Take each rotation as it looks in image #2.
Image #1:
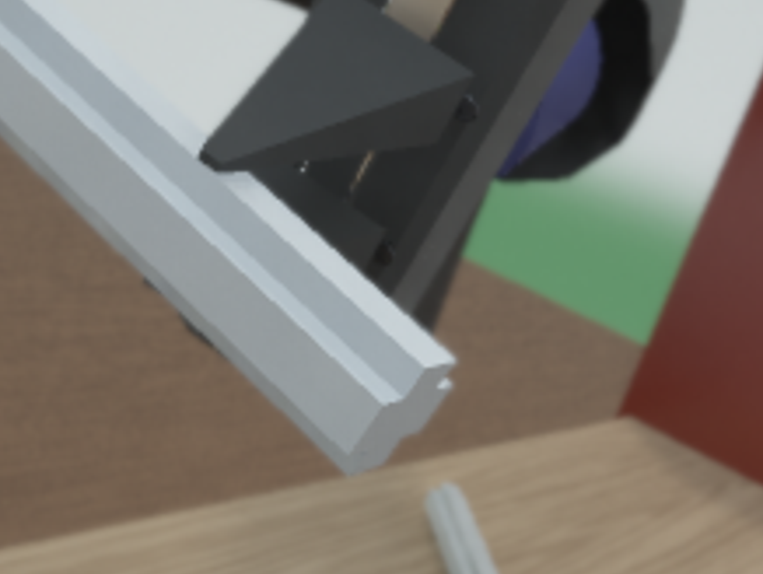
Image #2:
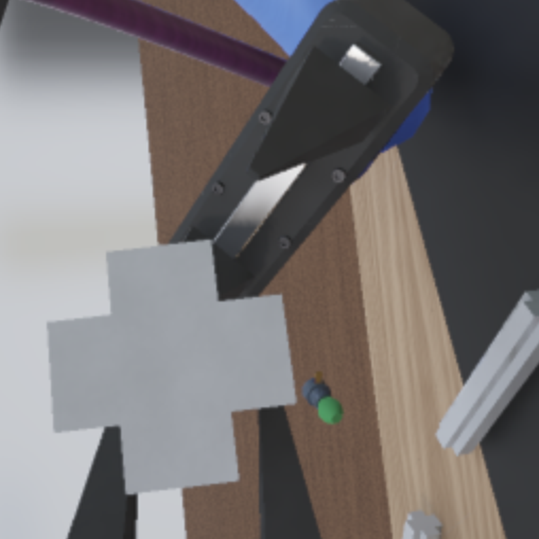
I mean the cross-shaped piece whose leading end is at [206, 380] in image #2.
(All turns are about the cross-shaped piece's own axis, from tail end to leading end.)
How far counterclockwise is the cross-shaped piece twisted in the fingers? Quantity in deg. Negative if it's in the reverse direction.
7
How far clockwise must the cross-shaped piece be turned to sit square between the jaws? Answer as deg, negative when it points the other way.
7
